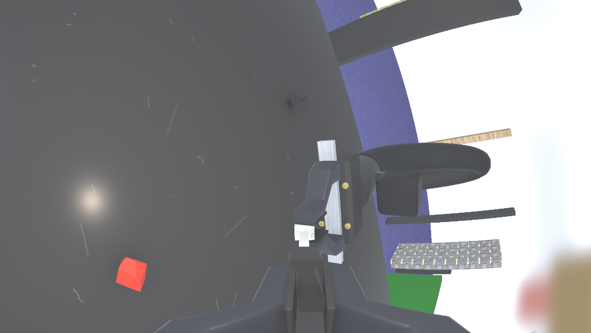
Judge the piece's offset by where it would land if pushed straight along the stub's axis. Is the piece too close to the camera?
Yes.
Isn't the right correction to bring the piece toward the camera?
No
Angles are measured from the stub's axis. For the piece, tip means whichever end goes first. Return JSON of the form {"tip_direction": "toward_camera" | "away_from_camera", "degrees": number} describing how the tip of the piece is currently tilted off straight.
{"tip_direction": "away_from_camera", "degrees": 5}
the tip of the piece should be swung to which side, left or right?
right
